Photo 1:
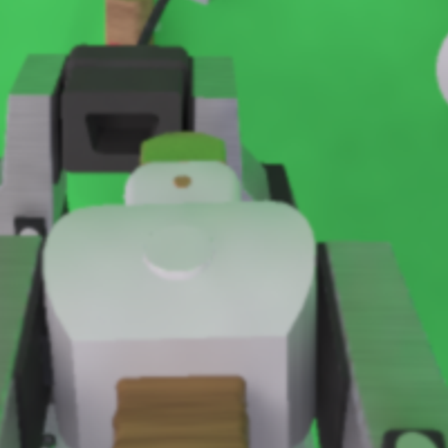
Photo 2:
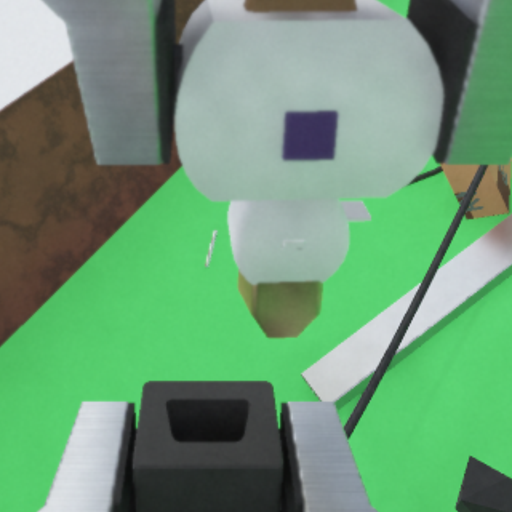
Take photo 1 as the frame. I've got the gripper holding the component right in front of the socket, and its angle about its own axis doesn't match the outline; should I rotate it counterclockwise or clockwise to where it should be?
Rotate it 3° clockwise.
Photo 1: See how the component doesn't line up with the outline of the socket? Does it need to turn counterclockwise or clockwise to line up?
clockwise
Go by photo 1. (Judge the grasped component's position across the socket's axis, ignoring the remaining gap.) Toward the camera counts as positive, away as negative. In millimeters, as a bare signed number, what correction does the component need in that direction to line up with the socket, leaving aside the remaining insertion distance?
-7.7
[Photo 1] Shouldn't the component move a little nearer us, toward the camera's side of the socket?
No
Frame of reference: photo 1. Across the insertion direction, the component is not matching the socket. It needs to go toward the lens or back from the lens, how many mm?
Back from the lens, 7.7 mm.
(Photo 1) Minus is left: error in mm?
13.4 mm
